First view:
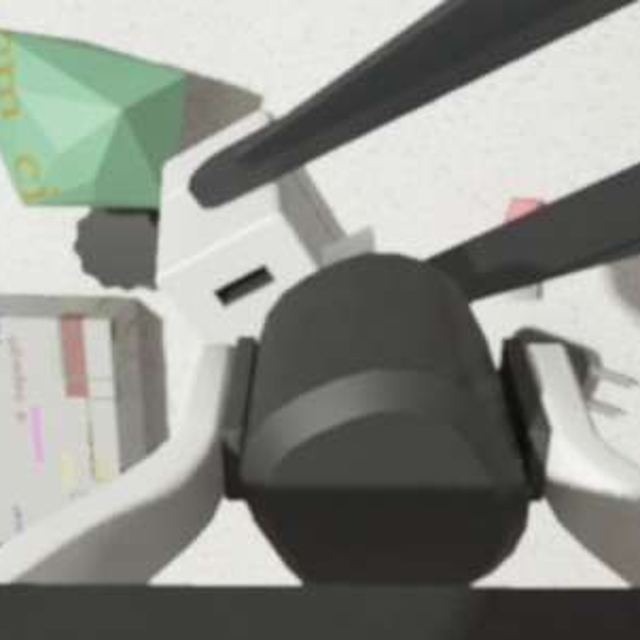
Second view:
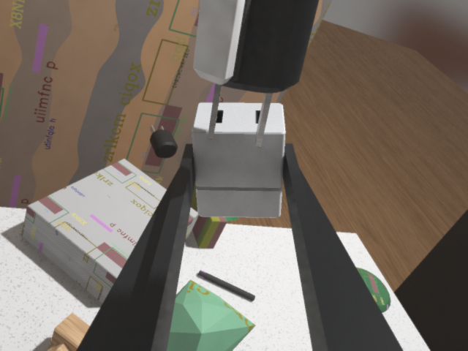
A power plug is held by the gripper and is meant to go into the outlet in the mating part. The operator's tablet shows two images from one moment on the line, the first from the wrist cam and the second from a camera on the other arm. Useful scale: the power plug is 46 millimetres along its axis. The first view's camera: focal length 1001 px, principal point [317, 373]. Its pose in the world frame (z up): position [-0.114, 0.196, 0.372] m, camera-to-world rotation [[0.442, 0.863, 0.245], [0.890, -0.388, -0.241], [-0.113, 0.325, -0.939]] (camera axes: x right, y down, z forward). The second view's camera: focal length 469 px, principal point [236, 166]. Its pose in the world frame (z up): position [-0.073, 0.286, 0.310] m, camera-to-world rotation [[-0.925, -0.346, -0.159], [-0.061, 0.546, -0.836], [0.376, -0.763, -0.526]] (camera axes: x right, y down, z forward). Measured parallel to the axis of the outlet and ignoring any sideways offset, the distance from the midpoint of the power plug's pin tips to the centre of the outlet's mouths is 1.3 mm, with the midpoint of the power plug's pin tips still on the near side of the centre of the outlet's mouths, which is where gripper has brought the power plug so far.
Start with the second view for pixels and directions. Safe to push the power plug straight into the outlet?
Not yet. Swing the power plug's back end 9.5° to the left, pivoting on its tip. Shift the power plug 1.3 mm to the right and 14.4 mm further from the camera. Then guide it straight in.

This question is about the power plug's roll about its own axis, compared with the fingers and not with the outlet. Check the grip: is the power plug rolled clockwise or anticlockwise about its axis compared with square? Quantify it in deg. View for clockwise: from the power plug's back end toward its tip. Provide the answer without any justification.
Anticlockwise, 27.6°

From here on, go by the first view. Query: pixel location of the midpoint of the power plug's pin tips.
[371, 281]

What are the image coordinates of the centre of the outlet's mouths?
[269, 321]

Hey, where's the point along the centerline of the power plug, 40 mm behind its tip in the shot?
[384, 473]

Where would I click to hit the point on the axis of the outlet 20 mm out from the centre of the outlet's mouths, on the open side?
[279, 422]

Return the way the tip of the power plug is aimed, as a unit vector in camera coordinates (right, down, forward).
[0.02, -0.52, 0.86]

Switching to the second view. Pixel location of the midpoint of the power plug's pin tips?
[234, 138]

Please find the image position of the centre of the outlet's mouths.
[239, 116]

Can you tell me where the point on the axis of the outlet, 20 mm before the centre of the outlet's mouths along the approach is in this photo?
[238, 51]

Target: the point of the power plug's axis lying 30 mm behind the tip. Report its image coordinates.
[254, 27]

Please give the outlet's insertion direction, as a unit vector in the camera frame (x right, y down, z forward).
[0.01, 0.82, 0.57]

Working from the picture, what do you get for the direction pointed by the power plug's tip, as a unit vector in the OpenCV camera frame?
[-0.16, 0.83, 0.54]

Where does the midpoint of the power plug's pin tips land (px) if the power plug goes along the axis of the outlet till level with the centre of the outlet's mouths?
[234, 142]

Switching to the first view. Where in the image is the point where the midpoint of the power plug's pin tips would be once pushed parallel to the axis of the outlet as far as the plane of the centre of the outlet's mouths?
[370, 275]

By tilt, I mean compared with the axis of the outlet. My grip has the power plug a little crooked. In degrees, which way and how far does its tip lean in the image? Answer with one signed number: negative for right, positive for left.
-5.1°

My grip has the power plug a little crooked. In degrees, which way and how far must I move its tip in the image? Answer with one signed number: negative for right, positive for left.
5.1°
